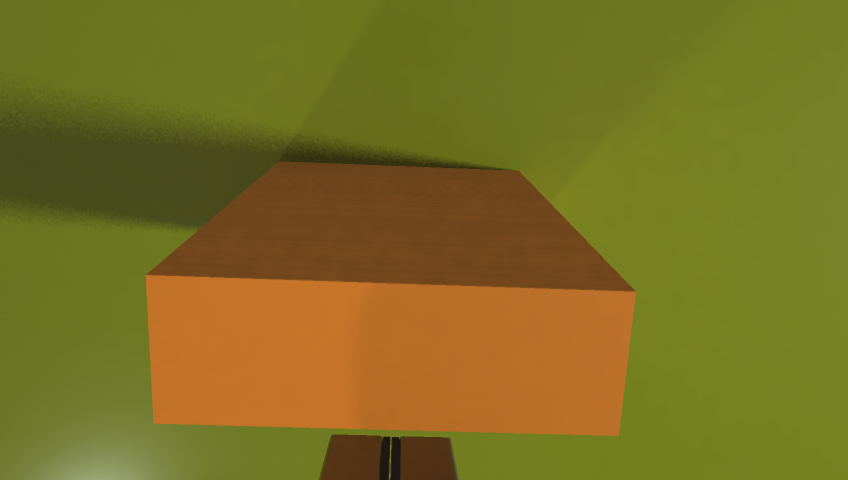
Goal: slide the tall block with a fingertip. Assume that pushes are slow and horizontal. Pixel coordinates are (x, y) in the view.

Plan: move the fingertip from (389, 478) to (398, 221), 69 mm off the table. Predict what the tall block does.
It starts to tip over.
